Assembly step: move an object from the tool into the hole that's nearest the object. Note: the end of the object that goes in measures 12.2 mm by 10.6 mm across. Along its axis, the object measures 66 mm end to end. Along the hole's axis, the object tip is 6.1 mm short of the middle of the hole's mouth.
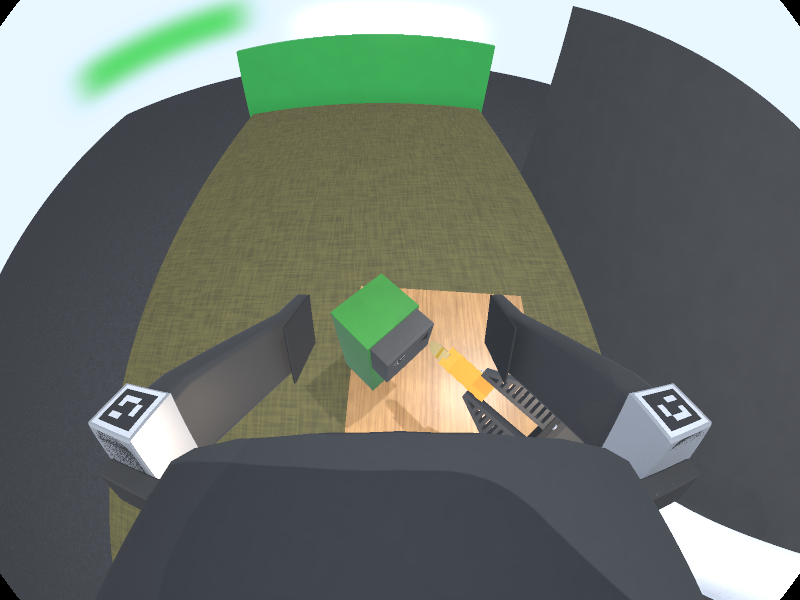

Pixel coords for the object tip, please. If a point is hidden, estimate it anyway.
(431, 341)

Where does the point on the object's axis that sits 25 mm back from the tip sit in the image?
(452, 361)

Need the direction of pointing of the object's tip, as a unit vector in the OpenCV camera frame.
[-0.69, -0.61, 0.39]

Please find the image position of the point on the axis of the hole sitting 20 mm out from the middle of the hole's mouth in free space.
(442, 352)

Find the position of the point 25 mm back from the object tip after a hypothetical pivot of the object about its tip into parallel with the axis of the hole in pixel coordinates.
(452, 361)

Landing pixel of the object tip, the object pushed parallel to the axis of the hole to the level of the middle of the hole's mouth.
(425, 337)

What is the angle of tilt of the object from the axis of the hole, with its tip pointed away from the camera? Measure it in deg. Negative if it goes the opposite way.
2.9

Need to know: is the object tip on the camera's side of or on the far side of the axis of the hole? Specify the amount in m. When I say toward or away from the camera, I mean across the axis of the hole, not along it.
Unclear from this view: probably between 0.0090 m to the camera's side and 0.0080 m to the far side. I'd look again from closer, or from another side.

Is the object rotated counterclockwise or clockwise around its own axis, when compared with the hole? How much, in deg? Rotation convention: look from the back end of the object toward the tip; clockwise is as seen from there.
Unclear from this view: somewhere between 8.0 degrees counterclockwise and 41.0 degrees counterclockwise. A closer look or another angle would help.

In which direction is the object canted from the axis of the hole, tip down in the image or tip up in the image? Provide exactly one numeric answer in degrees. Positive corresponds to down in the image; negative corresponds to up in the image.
-0.7
